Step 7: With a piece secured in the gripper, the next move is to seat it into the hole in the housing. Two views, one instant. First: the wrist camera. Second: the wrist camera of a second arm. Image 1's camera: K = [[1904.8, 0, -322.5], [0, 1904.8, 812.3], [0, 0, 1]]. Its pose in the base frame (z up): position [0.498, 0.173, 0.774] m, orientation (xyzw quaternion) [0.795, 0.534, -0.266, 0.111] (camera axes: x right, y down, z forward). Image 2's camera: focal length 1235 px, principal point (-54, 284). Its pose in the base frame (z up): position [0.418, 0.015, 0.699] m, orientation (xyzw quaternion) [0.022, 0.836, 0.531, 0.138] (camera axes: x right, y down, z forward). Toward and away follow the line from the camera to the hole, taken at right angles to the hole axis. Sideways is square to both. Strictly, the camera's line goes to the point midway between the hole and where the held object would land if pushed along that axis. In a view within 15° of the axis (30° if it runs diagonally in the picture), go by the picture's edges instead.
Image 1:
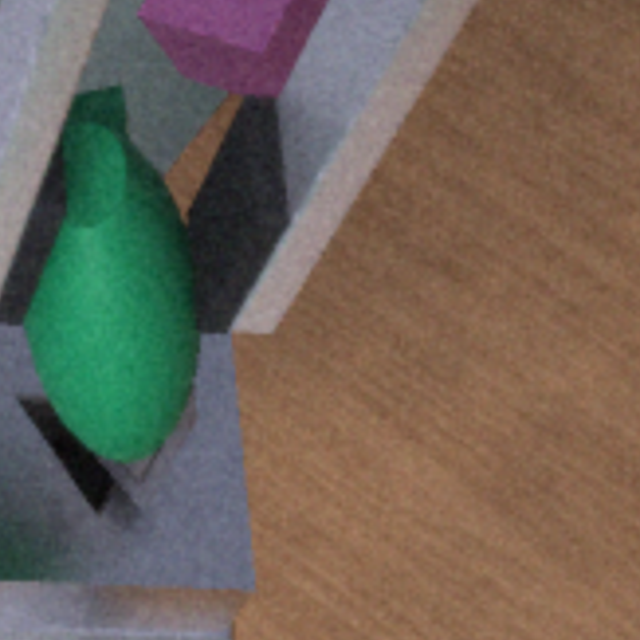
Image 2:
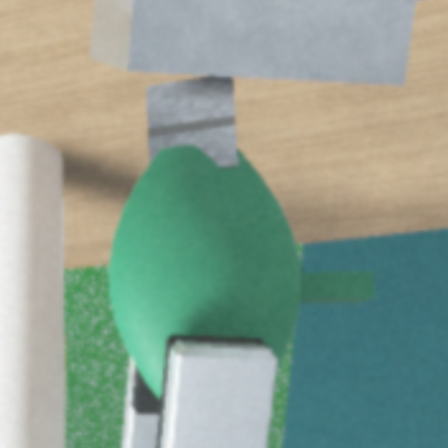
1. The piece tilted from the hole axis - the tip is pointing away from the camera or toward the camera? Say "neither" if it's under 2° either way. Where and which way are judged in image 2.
away
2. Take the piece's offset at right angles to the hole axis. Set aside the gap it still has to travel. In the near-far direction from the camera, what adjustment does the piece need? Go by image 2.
Move it nearer the camera.
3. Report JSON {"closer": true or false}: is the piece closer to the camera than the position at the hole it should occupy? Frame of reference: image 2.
{"closer": false}
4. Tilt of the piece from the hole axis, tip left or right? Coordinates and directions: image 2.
left
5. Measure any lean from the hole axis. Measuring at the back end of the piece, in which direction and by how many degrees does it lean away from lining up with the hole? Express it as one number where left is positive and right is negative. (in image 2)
-8°
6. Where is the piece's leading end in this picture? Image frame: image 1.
(141, 459)
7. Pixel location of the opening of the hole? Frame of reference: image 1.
(93, 437)
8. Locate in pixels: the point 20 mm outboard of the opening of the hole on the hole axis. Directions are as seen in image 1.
(158, 308)
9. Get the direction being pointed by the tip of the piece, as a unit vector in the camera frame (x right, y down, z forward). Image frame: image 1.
[0.32, 0.37, 0.87]
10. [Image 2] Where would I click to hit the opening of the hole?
(233, 70)
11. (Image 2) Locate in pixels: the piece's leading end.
(196, 85)
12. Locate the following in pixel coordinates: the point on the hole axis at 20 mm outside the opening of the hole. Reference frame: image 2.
(215, 240)
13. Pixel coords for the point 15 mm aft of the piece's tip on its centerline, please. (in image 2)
(201, 210)
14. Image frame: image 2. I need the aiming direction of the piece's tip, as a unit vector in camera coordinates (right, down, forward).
[-0.01, -0.99, 0.15]
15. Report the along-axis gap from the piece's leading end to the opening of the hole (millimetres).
2.1
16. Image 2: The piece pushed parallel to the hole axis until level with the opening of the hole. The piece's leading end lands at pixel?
(198, 67)
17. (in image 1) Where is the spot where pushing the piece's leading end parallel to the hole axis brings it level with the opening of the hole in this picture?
(134, 471)
